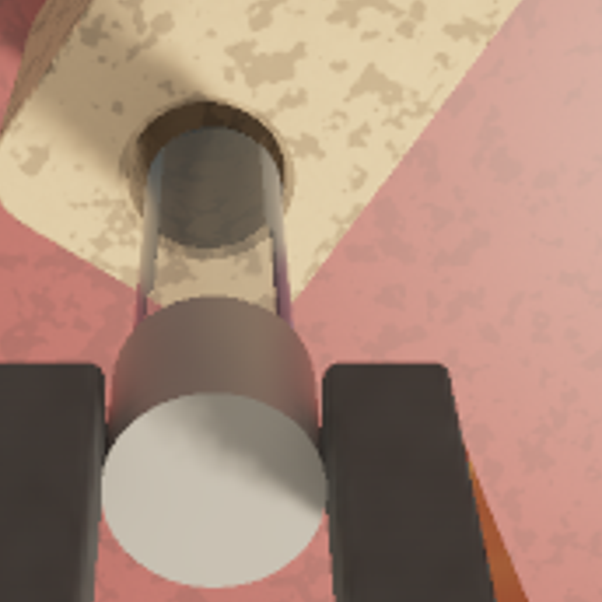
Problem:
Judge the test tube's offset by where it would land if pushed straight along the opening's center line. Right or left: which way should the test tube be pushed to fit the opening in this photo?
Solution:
It should be pushed to the left.
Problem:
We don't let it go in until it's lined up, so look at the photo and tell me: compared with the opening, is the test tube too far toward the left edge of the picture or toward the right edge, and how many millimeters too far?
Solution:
Toward the right edge, 0.7 mm
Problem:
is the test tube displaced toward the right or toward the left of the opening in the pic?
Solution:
toward the right
